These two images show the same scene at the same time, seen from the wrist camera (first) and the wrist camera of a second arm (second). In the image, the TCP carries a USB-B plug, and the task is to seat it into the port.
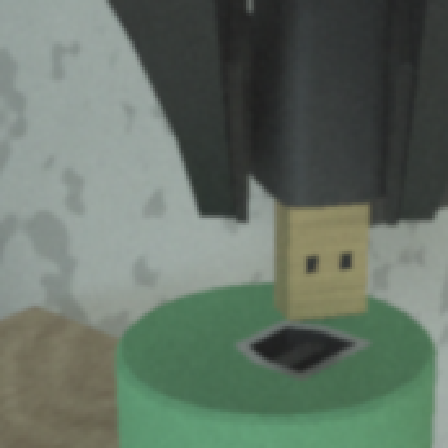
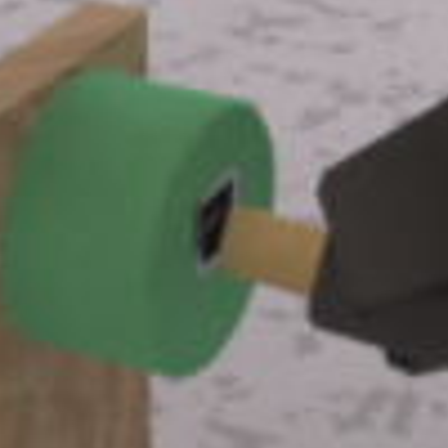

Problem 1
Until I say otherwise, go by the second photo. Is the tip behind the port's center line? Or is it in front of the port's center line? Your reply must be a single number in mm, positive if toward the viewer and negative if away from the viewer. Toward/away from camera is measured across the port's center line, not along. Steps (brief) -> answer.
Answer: The second photo: tip at (236,239), port at (216,223)
The first photo: tip at (314,305), port at (298,347)
Let g be the gap along the axis, d the offset away from the second photo's camera, and s the offset downward in the second photo
s ≈ 1.2 mm
In the second photo it looks 2.6 mm out along the axis: 0.92 g + 0.39 d = 2.6
In the first photo it looks 1.6 mm across the axis (right is positive): -0.95 d - 0.31 s = 1.6
Solving: g = 3.7 mm, d = -2.1 mm
Answer: 2.1

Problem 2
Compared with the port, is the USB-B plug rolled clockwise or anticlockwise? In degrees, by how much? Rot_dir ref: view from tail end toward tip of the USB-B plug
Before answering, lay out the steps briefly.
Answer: Across its tip, its midline runs from (227,272) to (245,207)
Matched to the port, that would run from (235,268) to (237,210)
So it's rolled about 31° clockwise
Answer: 31 deg clockwise

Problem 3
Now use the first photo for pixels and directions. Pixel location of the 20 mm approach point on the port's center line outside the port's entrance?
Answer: (298,153)

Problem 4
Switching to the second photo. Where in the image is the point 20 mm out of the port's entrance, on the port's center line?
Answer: (382,263)

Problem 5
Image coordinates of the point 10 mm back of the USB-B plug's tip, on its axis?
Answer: (317,263)

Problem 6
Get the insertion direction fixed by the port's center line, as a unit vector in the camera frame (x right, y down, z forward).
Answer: [-0.93, -0.15, 0.34]

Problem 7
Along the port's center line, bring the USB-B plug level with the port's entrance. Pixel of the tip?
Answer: (206,232)

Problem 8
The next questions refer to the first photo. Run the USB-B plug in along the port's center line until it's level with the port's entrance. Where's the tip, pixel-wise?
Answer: (314,339)
